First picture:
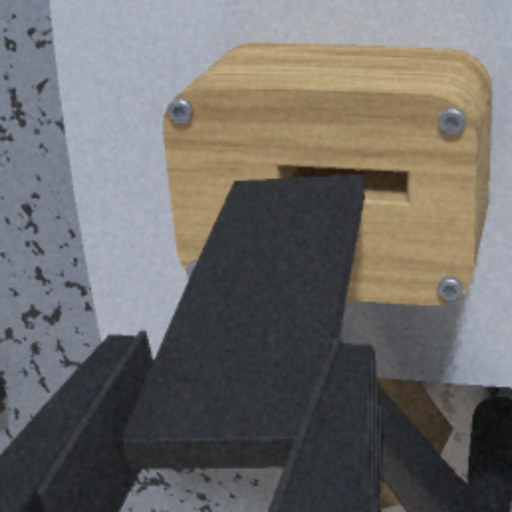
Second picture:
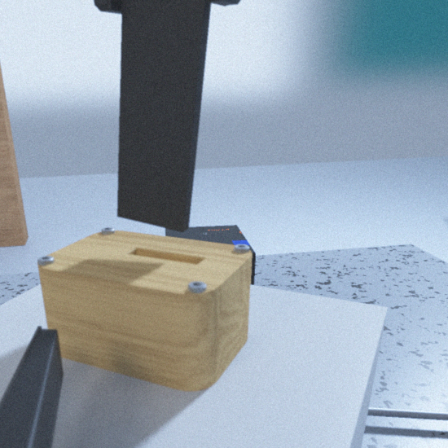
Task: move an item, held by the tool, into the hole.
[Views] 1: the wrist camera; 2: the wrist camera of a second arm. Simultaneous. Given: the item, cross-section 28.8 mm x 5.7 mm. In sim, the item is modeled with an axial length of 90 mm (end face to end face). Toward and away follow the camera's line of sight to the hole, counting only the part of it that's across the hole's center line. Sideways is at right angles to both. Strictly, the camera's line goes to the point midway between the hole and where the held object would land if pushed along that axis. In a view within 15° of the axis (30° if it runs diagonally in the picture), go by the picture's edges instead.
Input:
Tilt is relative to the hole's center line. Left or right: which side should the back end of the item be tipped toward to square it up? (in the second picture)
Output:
Left
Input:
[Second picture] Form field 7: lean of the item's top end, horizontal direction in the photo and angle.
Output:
Right, 6°
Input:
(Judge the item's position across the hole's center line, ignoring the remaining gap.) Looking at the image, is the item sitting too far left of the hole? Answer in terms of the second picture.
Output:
Yes
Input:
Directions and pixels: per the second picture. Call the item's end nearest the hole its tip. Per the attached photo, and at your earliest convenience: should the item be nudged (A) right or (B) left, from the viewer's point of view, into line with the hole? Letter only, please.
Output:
A
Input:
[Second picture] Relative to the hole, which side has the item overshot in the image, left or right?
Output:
Left
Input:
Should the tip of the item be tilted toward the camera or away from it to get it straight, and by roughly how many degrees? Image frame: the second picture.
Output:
Toward the camera, 4°
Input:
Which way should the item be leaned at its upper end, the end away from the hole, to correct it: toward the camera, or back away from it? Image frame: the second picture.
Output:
Back away from it
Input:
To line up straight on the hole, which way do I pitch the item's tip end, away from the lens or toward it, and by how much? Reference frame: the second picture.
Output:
Toward the lens, 4°
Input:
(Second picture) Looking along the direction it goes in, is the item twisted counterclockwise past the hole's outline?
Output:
Yes.
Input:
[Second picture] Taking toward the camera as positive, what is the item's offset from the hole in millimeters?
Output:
-6.5 mm
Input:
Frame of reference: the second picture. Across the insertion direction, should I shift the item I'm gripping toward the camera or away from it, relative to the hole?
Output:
I should shift it toward the camera.
